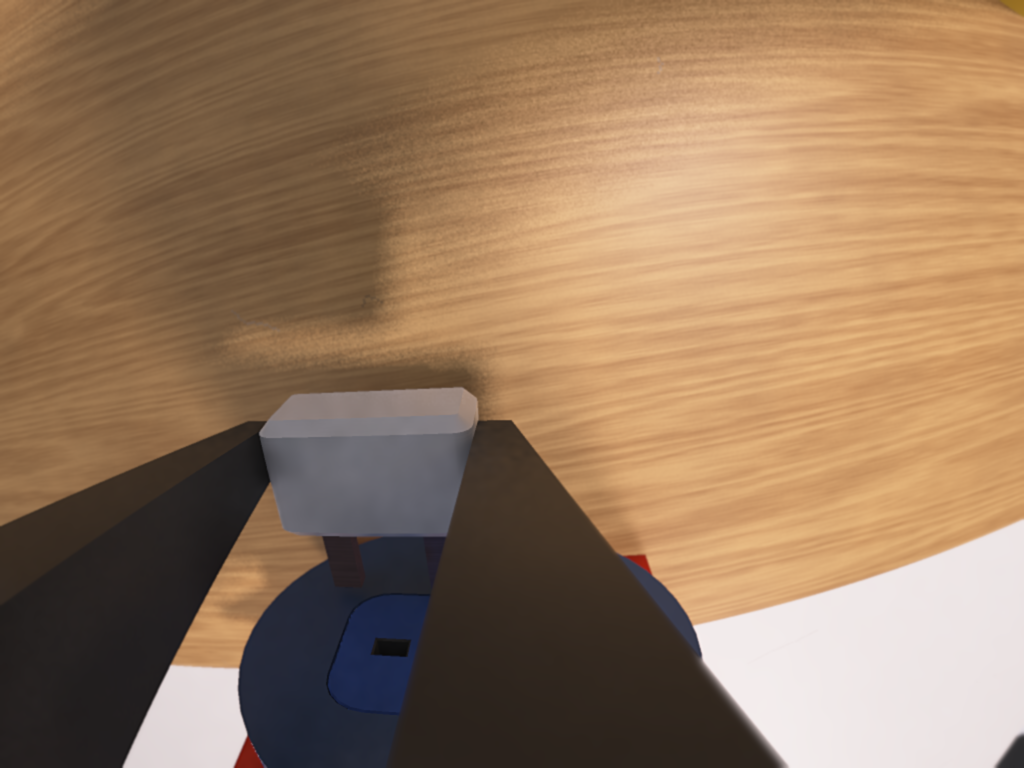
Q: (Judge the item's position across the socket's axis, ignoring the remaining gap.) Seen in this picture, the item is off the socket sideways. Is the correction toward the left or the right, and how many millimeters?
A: Toward the right, 8 mm

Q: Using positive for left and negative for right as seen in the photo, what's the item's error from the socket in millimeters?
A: +8 mm

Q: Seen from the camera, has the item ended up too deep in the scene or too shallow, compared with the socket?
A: Too deep

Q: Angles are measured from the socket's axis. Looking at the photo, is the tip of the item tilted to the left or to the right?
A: To the right.
